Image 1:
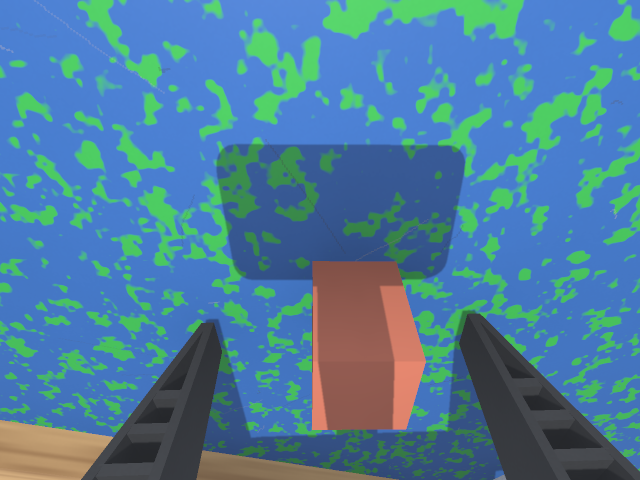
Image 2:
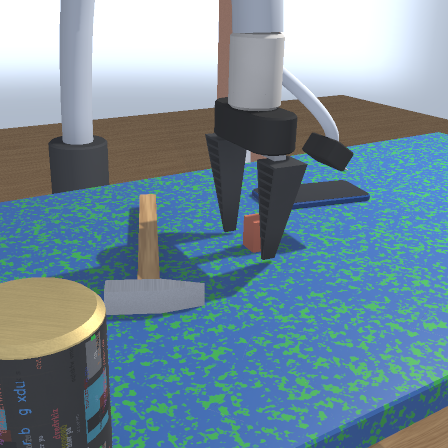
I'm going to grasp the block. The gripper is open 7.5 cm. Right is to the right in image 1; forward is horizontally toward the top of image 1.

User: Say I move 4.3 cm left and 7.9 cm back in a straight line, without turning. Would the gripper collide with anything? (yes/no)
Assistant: yes
